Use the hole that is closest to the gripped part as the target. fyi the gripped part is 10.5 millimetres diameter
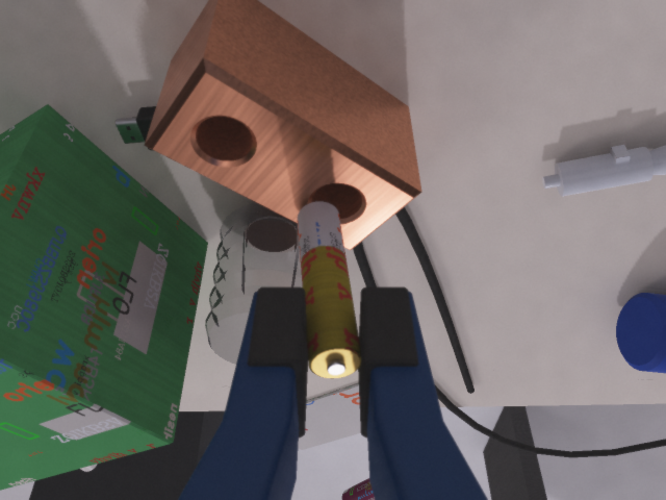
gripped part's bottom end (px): (318, 217)
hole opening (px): (337, 204)
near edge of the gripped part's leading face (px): (317, 201)
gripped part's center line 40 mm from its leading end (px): (333, 347)
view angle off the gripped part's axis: 40 deg
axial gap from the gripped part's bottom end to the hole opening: 1 mm
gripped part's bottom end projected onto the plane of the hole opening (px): (318, 213)

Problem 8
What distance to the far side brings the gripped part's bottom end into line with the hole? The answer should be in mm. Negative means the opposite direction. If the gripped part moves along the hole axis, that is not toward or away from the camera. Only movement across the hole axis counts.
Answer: -3

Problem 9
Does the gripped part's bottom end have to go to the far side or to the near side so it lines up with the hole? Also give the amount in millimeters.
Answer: near side, 3 mm

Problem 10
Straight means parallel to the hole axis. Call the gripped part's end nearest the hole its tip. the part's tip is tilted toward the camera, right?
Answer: no

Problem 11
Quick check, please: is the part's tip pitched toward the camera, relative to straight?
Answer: No

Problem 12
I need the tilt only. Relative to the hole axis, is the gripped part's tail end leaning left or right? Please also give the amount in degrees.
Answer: right, 5 deg

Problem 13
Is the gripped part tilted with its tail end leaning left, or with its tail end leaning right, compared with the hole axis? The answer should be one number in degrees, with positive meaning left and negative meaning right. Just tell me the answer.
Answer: -5

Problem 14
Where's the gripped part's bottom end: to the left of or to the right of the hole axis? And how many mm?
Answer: left, 5 mm

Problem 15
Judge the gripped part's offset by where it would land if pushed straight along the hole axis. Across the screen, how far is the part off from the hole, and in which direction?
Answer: 5 mm to the left
